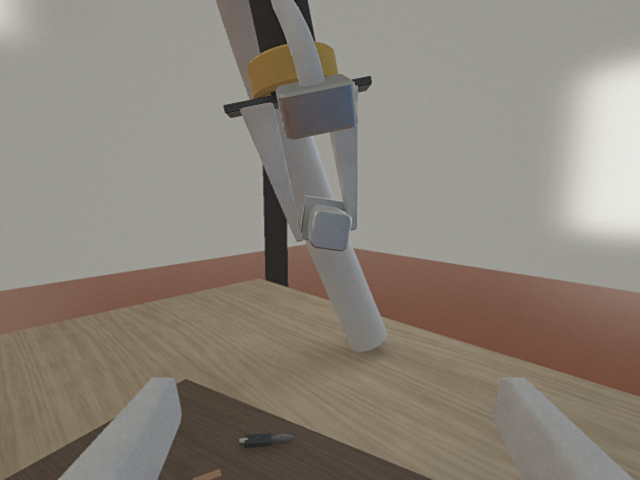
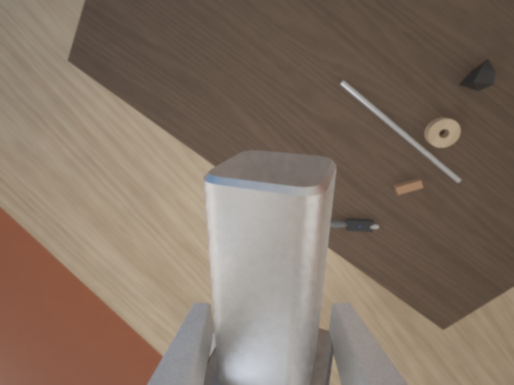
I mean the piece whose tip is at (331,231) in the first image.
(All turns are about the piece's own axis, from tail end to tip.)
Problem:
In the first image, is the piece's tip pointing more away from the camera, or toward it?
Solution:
toward
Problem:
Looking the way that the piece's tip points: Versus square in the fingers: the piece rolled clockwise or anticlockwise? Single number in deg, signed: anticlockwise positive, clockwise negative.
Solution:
21
